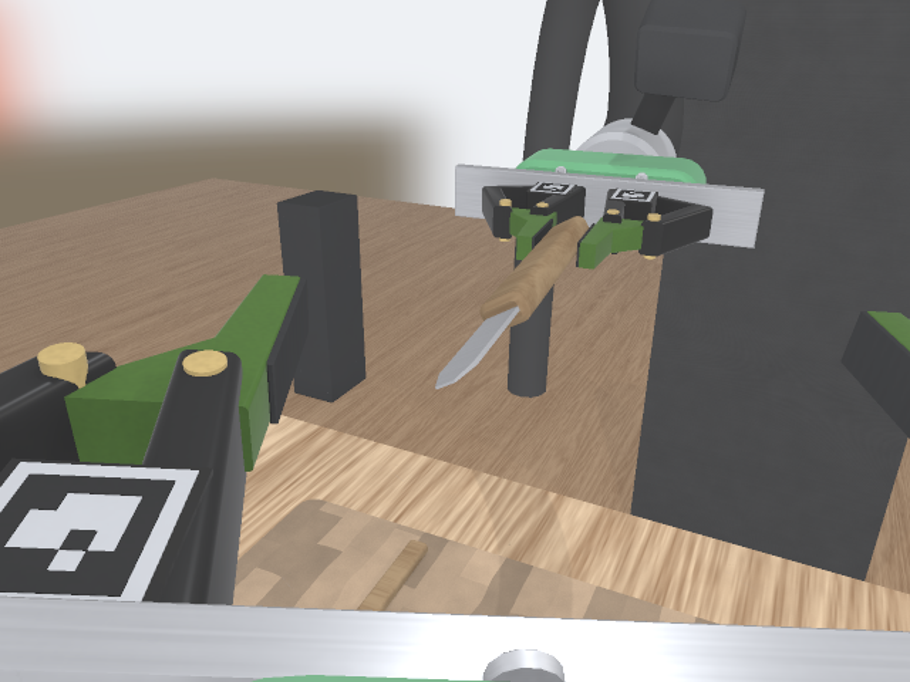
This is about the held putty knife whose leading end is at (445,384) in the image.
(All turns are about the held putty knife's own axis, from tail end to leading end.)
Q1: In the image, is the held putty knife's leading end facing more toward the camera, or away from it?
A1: Toward
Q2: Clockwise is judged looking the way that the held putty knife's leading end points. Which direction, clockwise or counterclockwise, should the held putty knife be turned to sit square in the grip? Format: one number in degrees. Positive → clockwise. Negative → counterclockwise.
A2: -31
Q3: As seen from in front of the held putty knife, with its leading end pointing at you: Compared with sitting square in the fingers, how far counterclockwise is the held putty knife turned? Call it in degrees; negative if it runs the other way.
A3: +31
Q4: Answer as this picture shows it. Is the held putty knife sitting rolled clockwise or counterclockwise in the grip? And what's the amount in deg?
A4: Counterclockwise, 31°
